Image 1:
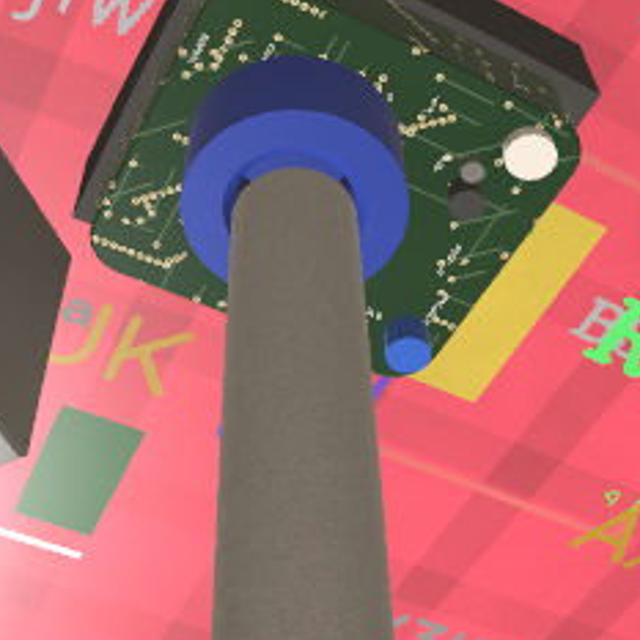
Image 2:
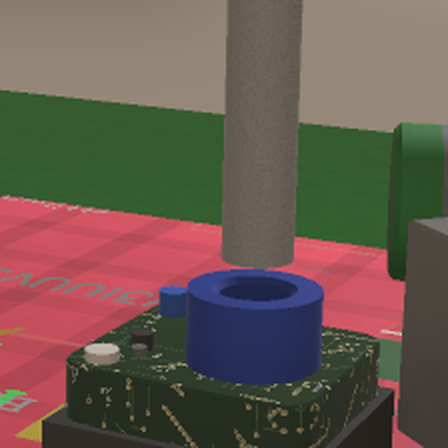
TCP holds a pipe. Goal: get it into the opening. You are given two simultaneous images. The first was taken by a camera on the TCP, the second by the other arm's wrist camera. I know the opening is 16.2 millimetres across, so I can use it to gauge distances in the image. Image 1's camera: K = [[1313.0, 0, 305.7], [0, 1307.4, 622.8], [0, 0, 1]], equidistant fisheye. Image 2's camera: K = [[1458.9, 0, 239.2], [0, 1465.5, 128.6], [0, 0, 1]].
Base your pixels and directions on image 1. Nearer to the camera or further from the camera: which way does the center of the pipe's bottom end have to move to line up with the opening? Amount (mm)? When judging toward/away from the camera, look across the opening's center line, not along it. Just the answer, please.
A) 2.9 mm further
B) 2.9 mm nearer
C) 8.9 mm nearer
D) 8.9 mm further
A

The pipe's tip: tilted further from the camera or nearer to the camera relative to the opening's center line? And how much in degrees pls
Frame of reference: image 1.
Further, 2 degrees

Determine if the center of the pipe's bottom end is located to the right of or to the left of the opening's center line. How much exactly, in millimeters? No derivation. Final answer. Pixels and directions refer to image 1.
0.0 mm
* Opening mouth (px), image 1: [294, 209]
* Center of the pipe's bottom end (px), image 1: [294, 221]
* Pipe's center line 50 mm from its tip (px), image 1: [299, 484]
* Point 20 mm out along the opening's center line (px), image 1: [294, 295]
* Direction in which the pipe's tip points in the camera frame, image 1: [-0.02, -0.75, 0.67]
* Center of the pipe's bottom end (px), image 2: [257, 257]
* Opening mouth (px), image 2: [255, 288]
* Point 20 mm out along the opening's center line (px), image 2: [258, 199]
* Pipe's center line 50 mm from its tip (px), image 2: [264, 29]
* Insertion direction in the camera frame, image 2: [-0.03, 0.98, 0.18]
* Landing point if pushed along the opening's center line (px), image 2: [256, 292]
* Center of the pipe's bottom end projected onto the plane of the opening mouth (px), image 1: [294, 190]

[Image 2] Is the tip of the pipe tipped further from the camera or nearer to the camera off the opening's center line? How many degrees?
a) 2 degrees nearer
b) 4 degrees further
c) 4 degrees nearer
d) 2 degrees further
d

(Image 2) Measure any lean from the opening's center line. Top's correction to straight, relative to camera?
2° away from the camera.
